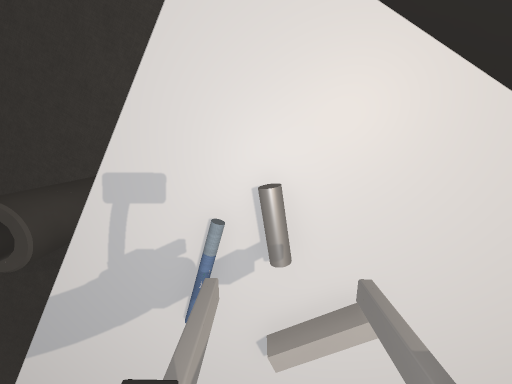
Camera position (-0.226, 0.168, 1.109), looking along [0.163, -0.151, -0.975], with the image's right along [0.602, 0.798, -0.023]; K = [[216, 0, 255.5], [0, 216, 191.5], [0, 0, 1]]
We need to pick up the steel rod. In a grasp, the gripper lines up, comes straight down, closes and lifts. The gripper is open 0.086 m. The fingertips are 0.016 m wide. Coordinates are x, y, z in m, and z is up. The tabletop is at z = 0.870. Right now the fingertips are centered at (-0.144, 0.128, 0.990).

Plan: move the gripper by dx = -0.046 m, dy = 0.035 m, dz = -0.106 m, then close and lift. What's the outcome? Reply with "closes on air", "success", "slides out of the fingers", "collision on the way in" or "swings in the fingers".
closes on air

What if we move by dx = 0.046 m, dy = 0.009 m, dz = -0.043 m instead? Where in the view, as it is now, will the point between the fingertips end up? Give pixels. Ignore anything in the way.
(321, 288)

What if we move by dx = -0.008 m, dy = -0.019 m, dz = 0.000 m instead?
(256, 296)

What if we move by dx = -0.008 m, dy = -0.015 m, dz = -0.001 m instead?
(260, 292)

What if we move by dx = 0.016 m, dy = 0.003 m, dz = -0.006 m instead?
(304, 298)
